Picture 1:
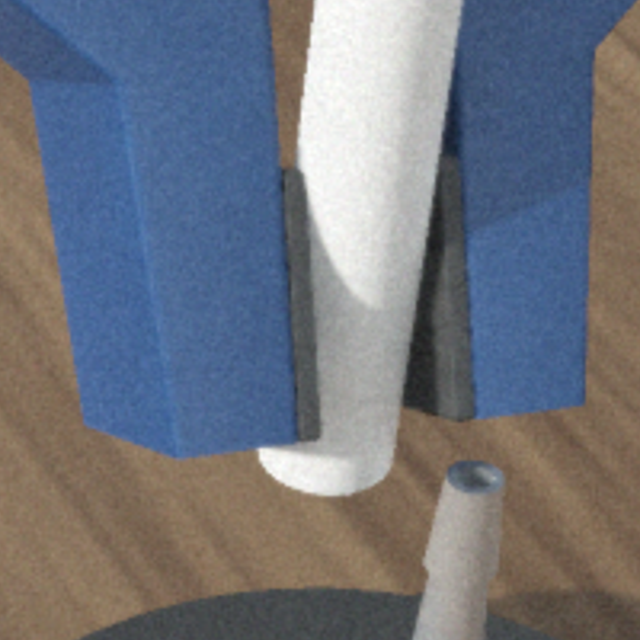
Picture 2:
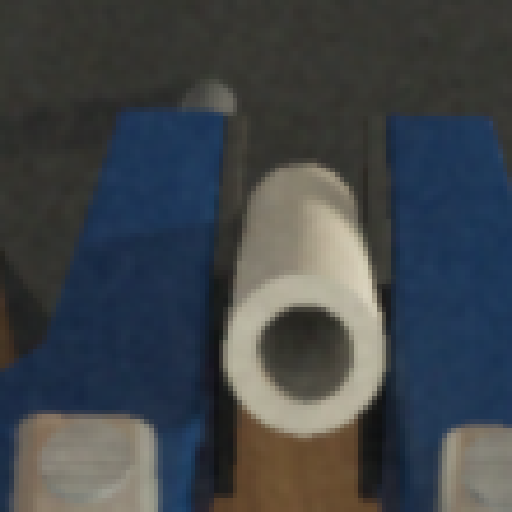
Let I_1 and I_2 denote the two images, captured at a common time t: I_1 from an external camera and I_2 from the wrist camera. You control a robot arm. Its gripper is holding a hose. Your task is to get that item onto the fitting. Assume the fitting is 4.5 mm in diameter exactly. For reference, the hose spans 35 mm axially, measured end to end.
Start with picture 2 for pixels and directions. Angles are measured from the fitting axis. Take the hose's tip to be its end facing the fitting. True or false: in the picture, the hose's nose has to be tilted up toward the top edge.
True
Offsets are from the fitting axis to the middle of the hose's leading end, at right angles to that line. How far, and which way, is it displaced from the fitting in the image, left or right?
8.2 mm right
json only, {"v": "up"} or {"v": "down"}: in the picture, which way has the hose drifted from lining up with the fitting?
{"v": "down"}
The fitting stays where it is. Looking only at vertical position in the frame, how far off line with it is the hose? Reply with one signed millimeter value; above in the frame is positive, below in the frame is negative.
-3.8 mm
